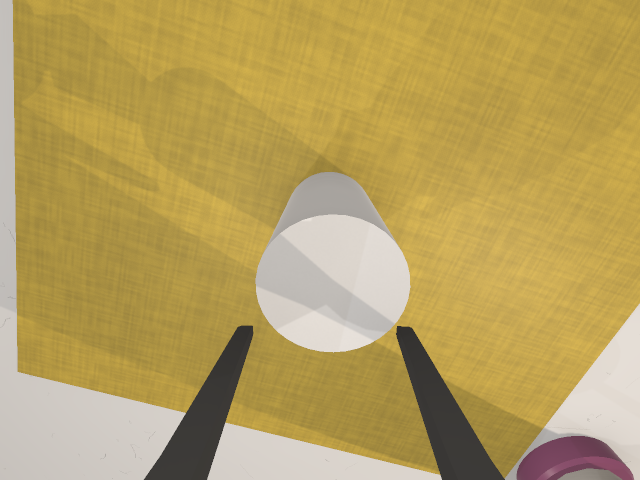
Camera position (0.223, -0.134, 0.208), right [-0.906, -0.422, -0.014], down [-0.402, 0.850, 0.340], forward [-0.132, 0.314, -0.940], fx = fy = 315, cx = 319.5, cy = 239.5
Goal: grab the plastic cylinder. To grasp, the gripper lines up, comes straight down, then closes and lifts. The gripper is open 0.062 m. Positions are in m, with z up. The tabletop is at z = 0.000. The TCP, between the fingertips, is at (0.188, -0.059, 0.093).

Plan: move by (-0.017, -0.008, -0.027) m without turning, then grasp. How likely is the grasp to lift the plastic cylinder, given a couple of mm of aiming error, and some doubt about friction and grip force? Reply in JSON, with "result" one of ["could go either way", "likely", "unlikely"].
{"result": "unlikely"}

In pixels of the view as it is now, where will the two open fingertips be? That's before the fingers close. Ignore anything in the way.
(301, 298) and (422, 298)

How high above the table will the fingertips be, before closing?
0.066 m

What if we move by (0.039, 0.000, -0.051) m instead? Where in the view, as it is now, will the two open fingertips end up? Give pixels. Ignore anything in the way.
(208, 249) and (316, 250)

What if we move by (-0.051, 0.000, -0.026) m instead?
(352, 334) and (469, 335)

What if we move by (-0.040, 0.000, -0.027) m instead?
(334, 326) and (451, 326)

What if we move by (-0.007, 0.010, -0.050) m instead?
(276, 296) and (381, 296)

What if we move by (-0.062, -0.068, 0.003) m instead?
(465, 257) and (629, 258)

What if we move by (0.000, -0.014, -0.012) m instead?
(269, 290) and (406, 290)

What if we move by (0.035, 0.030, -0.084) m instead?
(216, 270) and (304, 270)
